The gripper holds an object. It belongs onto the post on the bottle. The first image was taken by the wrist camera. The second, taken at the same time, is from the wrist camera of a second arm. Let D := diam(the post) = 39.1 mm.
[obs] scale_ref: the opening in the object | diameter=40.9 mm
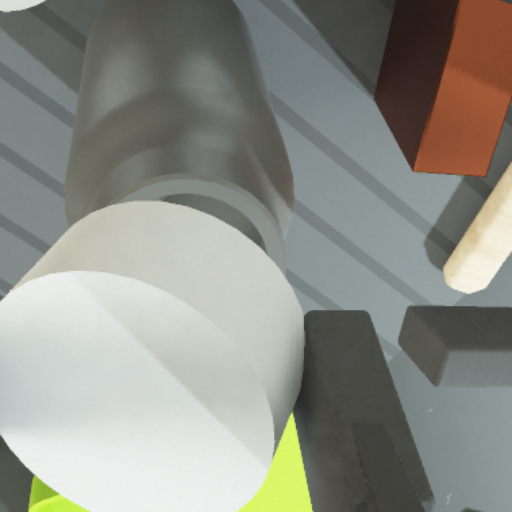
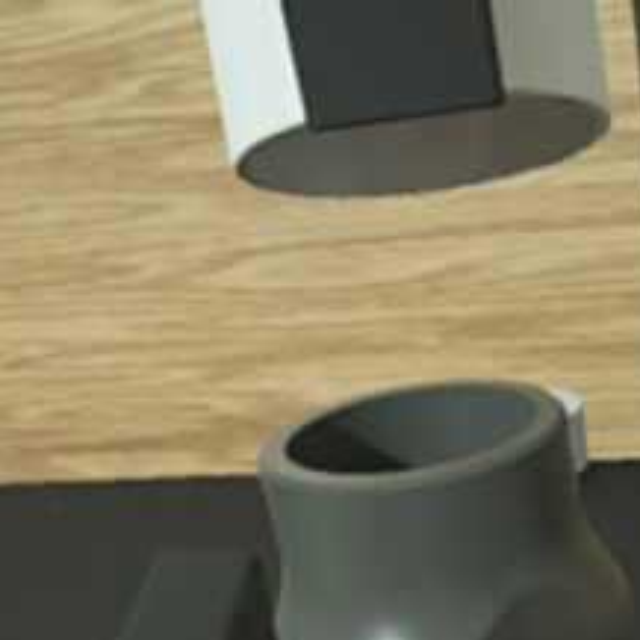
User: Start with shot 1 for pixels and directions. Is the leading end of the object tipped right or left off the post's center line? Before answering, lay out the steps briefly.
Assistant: Leading end at [170, 332]
20 mm back along its center line: [122, 409]
If it were straight, that would be at [173, 415]
The difference has a component of 51.3 px left
At about 7.21 px/mm, that's 51.3 / 7.21 = 7.1 mm
Its rear end leans asin(7.1 / 20) = 21° that way, so its leading end points right
Final answer: right

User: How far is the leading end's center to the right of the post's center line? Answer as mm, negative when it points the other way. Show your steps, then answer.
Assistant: Leading end at [170, 332], post at [184, 272]
Gap along the axis ≈ 31.1 mm
Pushed straight on, it lands at [166, 235]
Its miss has a component of 15.6 px left
Scale that way ≈ 5.38 px/mm
Offset = 15.6 / 5.38 = 2.9 mm
Final answer: -2.9

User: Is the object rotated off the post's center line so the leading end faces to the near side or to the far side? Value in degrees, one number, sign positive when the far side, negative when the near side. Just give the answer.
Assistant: 2

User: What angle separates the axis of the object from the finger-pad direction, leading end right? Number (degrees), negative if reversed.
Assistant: 21

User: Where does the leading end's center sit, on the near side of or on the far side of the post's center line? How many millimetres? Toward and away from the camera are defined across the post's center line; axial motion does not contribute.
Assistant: near side, 8.0 mm
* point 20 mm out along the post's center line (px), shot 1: [188, 333]
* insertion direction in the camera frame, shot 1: [-0.03, -0.64, 0.77]
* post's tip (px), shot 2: [412, 426]
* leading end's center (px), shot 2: [426, 151]
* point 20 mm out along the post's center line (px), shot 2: [378, 264]
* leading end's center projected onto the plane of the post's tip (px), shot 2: [472, 409]

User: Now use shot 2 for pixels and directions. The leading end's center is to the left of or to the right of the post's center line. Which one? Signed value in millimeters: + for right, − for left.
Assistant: 7.9

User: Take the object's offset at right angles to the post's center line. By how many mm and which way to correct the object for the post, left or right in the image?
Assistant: 7.9 mm left
